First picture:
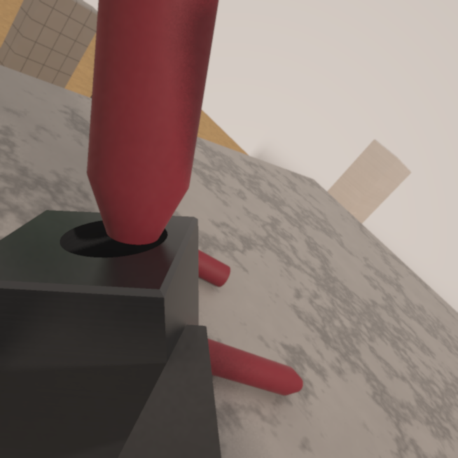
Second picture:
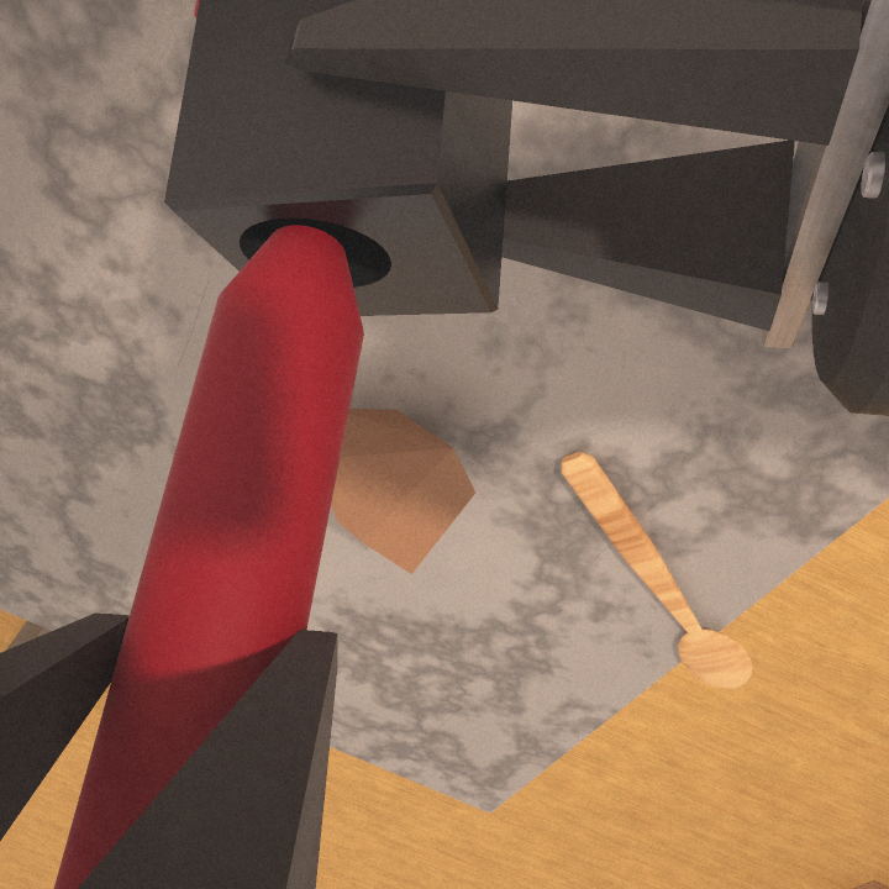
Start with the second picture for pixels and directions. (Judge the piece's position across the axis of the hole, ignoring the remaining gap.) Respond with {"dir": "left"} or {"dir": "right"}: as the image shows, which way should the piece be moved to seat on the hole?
{"dir": "right"}
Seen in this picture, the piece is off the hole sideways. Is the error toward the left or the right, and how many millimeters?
Toward the left, 1.3 mm
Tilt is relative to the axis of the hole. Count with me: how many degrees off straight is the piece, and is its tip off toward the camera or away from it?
8 degrees, away from the camera.
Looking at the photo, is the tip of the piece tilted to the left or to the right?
To the right.
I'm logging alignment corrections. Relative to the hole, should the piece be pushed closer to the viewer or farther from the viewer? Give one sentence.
It should be pushed farther from the viewer.
